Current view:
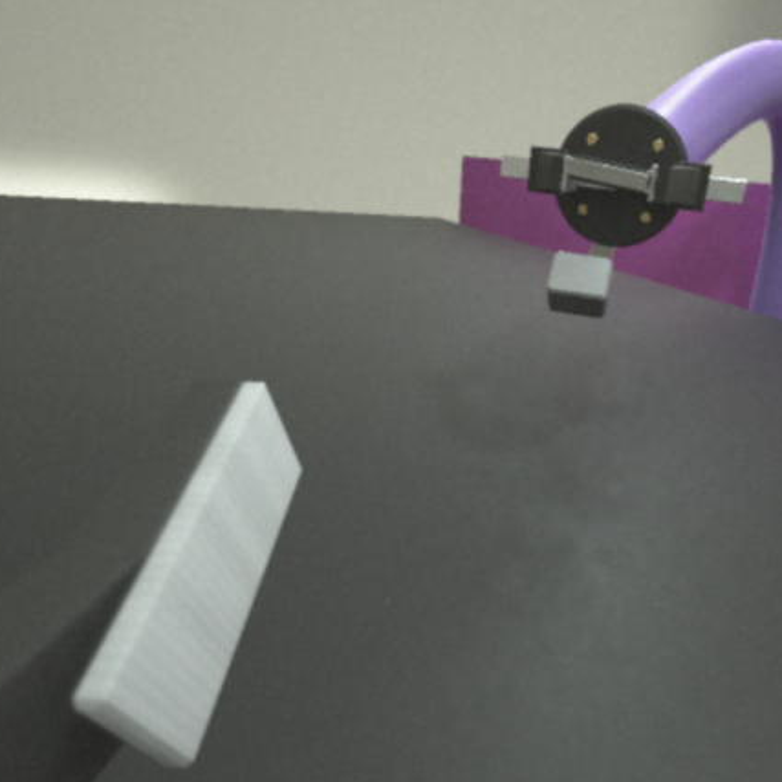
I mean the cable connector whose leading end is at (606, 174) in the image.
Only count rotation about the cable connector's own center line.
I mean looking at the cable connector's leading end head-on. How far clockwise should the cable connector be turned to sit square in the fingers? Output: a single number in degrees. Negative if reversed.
-6
